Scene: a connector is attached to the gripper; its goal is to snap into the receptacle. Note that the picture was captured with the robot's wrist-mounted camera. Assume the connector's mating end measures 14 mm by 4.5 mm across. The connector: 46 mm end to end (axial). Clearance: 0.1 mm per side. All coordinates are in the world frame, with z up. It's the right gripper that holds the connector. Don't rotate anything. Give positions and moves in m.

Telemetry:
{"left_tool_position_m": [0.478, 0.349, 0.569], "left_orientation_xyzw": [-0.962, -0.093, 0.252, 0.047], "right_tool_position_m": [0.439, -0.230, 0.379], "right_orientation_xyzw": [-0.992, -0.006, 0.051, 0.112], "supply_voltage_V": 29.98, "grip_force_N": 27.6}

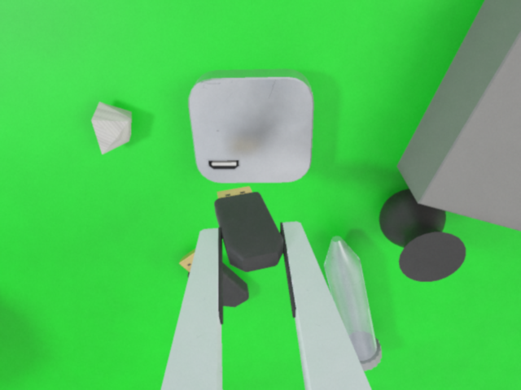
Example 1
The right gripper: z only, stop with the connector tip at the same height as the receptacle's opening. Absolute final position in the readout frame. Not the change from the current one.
[0.439, -0.230, 0.358]
